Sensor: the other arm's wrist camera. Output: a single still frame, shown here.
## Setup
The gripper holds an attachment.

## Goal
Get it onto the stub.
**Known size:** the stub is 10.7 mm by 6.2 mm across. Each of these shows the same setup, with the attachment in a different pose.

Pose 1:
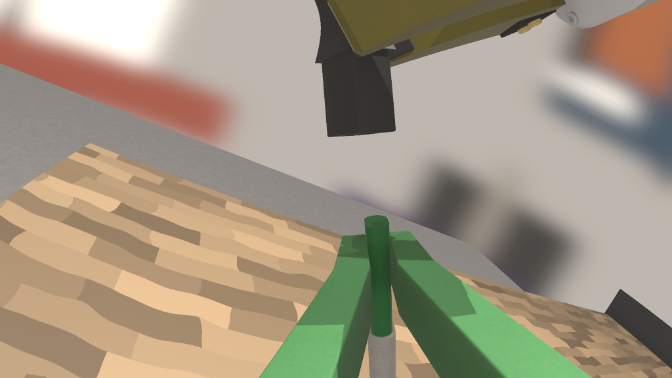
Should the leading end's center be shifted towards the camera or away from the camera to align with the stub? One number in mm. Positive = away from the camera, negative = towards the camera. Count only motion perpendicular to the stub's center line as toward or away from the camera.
4
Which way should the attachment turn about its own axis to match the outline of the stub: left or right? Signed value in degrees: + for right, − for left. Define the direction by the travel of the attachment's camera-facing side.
-31
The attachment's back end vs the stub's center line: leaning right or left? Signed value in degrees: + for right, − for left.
0
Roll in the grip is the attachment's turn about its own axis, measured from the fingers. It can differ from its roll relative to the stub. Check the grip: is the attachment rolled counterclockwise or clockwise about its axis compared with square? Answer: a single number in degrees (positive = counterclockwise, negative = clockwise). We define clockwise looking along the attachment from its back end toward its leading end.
31
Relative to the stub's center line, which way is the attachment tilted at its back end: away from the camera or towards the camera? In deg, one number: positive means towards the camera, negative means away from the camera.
-6
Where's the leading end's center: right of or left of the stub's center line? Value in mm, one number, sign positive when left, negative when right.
3
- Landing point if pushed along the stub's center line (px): (366, 227)
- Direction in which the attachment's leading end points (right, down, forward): [0.08, 0.99, 0.12]

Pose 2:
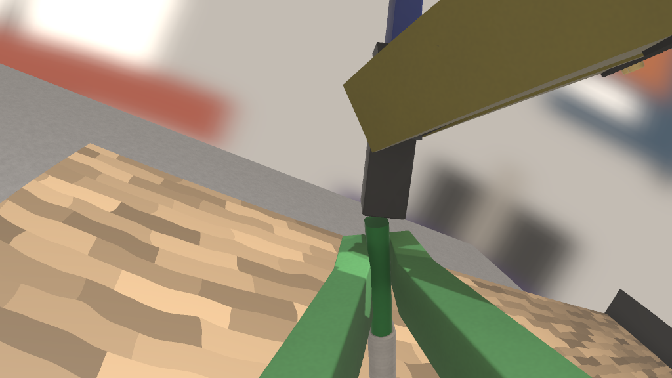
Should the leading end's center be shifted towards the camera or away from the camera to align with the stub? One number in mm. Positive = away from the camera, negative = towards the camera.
1
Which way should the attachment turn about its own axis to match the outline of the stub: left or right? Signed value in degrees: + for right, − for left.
1
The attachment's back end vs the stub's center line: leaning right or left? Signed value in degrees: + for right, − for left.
10
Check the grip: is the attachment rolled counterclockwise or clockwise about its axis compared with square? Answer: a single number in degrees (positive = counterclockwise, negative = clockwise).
30
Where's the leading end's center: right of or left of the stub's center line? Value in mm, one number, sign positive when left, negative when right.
-1
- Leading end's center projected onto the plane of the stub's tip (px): (382, 222)
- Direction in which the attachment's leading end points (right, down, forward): [-0.10, 0.97, 0.22]

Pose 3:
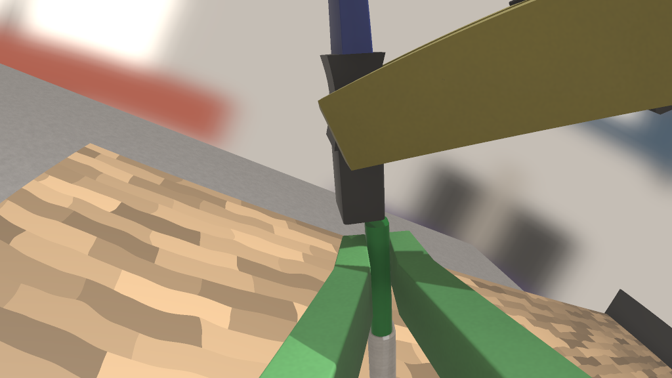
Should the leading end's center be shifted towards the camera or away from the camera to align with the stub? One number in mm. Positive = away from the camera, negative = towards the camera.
-1
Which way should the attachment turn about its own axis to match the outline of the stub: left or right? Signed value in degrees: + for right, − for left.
-8
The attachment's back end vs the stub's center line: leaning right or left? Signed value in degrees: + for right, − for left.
1
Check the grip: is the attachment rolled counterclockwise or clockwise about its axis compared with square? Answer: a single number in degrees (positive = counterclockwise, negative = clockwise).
19
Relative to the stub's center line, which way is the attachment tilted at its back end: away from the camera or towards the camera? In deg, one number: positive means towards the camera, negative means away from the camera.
10
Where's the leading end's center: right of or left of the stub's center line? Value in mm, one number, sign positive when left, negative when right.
4
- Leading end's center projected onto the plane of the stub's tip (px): (359, 221)
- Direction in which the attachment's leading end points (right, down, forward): [0.07, 0.92, 0.38]

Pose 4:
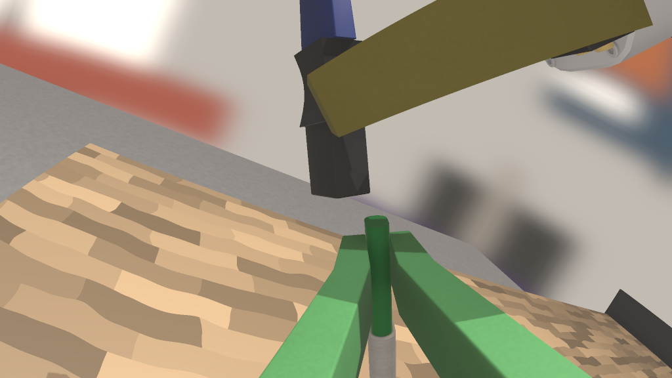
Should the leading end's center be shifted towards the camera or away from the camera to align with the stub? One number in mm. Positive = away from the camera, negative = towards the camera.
-5
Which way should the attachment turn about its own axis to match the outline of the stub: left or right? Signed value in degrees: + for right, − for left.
-31
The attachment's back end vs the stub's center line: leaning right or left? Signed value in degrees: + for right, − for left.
0
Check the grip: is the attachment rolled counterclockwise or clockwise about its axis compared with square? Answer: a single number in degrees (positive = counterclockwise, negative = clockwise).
31
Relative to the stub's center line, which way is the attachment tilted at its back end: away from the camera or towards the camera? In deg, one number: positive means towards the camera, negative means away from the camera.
-6
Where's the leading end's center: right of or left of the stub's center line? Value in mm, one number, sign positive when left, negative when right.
9
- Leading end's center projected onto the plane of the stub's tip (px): (341, 218)
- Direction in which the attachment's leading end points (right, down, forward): [0.09, 0.99, 0.11]

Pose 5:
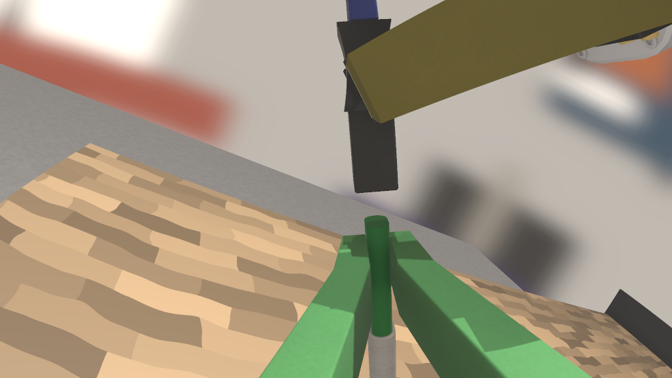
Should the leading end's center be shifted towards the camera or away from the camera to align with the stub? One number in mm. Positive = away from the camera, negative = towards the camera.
0
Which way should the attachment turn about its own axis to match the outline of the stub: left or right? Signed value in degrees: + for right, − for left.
0
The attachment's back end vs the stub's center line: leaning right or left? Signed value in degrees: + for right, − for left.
0
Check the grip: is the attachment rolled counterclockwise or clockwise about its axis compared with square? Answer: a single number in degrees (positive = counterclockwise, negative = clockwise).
0
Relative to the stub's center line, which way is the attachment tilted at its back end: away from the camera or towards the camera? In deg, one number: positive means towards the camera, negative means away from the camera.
0
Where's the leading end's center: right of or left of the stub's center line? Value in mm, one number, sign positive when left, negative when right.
0
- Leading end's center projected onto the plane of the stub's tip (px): (376, 221)
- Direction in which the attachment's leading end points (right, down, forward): [0.08, 0.97, 0.21]

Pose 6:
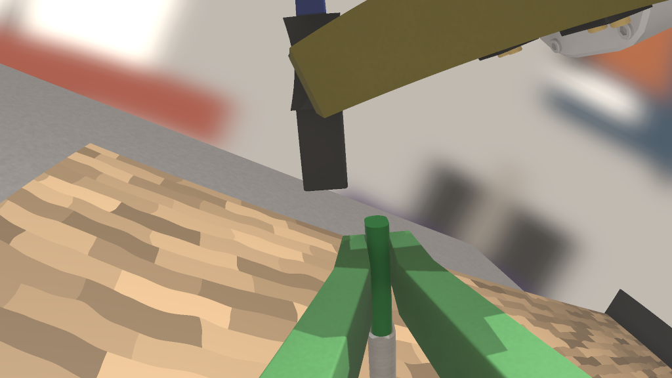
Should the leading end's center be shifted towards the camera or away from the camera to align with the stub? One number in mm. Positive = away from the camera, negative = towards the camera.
1
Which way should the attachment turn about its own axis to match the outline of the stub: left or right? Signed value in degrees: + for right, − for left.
-1
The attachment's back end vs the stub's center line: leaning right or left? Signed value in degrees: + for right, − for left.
1
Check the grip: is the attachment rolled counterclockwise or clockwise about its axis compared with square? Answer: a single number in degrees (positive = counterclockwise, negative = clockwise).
0
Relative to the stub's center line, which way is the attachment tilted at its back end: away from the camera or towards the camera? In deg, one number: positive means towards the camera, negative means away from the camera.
5
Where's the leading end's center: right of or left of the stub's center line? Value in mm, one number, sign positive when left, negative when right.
12
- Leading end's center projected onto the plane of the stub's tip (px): (330, 225)
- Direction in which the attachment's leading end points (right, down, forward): [0.07, 0.95, 0.30]

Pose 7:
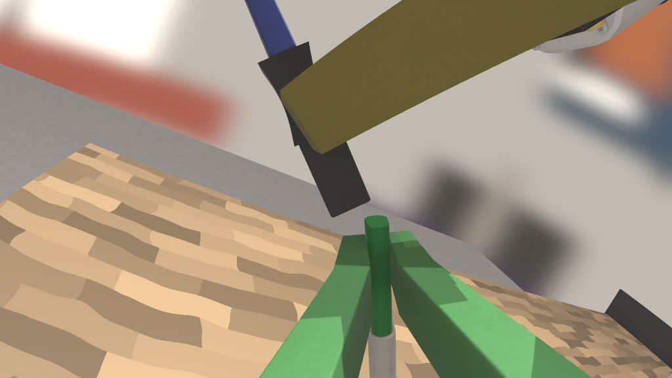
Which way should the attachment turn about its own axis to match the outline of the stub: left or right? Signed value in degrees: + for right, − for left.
-9
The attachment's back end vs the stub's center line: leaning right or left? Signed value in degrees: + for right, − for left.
-18
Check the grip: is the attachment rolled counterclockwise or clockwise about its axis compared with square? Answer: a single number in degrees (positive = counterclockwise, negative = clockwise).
5
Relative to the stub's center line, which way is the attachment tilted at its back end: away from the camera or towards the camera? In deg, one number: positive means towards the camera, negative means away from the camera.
2
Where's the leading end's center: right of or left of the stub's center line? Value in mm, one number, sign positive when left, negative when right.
7
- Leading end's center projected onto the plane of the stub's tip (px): (348, 223)
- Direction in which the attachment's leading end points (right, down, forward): [0.39, 0.89, 0.21]

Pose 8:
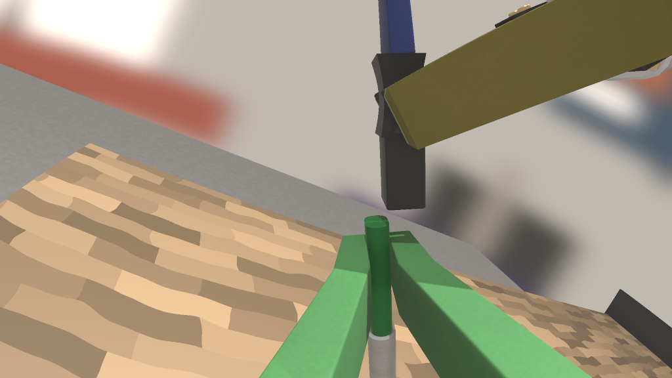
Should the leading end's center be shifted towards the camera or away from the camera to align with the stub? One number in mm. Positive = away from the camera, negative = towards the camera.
-8
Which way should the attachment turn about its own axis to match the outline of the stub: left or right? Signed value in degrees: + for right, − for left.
0
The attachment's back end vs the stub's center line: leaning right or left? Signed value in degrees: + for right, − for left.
1
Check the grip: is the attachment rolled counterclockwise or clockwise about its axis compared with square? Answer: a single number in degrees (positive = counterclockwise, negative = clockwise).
0
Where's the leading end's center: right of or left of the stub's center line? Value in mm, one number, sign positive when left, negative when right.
-7
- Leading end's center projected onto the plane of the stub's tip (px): (402, 211)
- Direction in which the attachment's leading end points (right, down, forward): [0.06, 0.98, 0.21]
